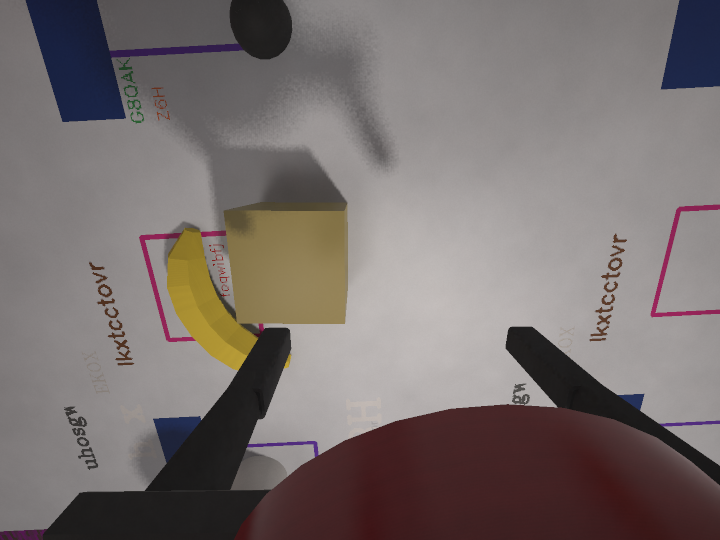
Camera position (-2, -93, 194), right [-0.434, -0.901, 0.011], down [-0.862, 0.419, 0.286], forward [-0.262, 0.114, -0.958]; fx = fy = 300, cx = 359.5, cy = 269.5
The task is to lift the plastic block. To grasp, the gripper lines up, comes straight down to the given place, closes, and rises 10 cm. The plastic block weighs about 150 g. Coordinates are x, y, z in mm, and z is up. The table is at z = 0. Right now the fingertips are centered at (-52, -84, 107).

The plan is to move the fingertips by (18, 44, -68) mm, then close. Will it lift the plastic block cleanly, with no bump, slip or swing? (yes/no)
yes

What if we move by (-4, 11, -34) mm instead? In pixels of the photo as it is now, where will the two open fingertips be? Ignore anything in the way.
(290, 317) and (448, 316)

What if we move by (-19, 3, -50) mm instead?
(325, 320) and (464, 320)

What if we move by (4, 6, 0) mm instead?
(267, 335) and (483, 334)

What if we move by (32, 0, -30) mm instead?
(266, 235) and (445, 235)
